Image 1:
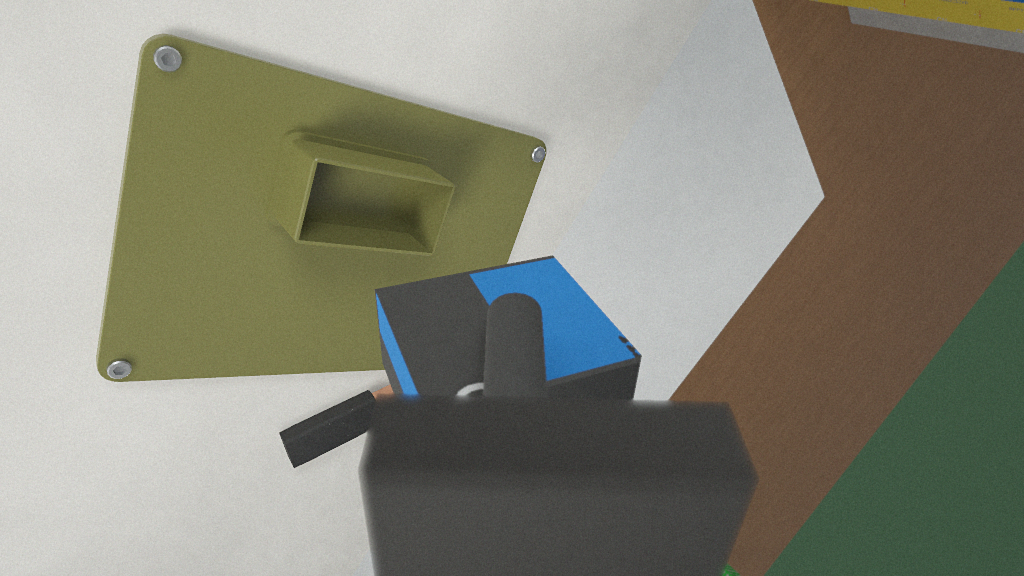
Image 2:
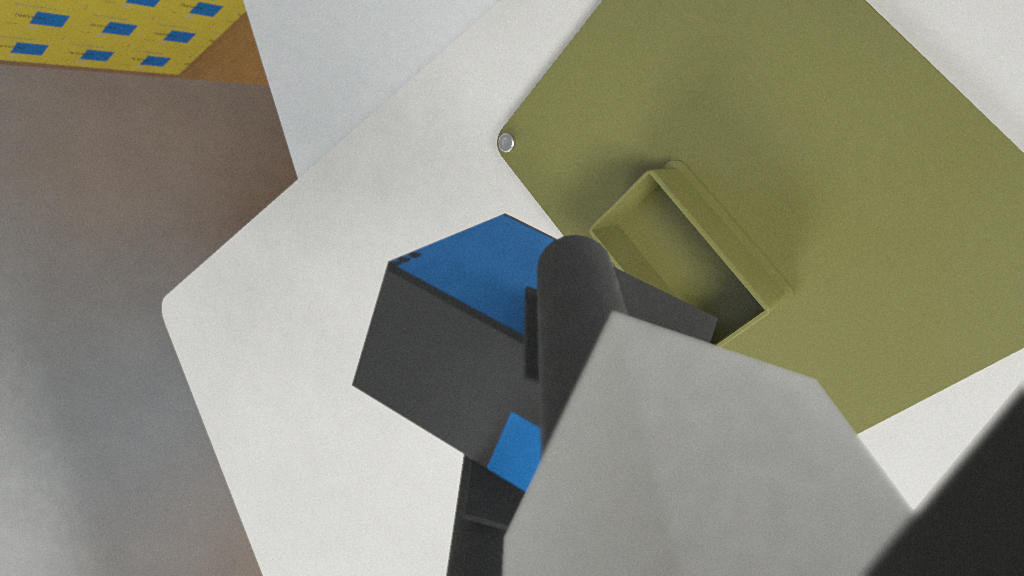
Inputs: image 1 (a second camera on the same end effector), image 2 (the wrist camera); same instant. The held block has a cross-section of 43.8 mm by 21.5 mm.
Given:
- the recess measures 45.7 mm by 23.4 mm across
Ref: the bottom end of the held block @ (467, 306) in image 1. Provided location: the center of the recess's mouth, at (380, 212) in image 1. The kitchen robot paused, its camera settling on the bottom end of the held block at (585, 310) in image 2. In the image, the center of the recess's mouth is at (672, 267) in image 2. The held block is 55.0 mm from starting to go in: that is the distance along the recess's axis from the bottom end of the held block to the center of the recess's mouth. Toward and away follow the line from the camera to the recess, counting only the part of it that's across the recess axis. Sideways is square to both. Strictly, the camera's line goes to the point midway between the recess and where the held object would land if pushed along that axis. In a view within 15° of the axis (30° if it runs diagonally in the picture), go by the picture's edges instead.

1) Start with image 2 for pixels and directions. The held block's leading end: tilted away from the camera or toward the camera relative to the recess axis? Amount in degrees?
away, 8.8°

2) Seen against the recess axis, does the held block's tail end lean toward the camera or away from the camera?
toward

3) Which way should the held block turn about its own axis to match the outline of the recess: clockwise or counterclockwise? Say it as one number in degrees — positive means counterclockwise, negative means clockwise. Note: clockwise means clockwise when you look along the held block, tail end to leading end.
-22.3

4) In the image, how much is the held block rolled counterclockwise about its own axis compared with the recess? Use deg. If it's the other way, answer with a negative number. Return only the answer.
22.3

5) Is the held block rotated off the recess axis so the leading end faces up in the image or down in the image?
up

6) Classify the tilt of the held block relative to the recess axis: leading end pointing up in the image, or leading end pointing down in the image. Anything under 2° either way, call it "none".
up

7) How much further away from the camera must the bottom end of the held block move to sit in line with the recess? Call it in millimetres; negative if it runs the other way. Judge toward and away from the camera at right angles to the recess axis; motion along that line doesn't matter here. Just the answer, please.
3.6

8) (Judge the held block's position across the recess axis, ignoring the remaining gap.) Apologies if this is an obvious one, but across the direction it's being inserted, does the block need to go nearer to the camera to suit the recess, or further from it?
further

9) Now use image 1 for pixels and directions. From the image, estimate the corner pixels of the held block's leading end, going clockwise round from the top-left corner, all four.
(377, 289), (548, 256), (543, 321), (384, 357)

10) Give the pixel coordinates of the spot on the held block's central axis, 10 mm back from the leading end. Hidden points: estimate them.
(481, 330)

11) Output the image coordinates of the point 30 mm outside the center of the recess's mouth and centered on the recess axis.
(428, 252)

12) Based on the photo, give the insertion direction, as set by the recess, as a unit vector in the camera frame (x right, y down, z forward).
[-0.57, -0.45, 0.68]

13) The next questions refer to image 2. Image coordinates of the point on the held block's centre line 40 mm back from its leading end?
(503, 398)

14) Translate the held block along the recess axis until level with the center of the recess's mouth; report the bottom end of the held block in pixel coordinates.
(685, 265)

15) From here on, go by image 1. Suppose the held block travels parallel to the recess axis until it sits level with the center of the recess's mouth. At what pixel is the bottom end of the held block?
(372, 221)
